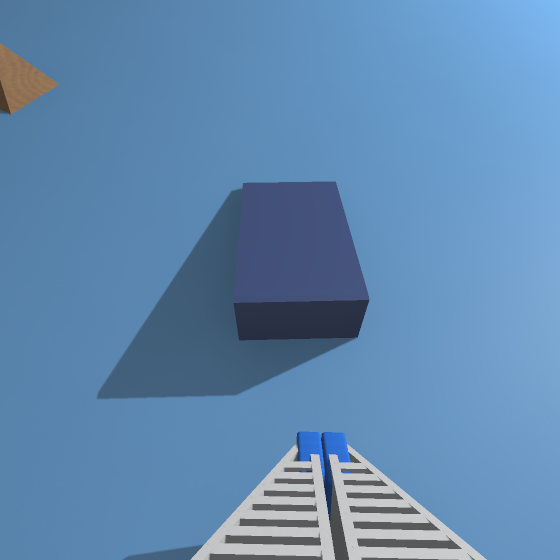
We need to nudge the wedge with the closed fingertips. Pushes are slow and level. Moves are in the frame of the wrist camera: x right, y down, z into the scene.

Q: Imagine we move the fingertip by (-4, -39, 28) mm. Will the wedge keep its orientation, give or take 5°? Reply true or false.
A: true

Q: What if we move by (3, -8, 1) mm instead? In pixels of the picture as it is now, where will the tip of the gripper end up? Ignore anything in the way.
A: (332, 426)

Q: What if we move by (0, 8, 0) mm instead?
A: (318, 491)

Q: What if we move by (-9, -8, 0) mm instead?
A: (282, 427)
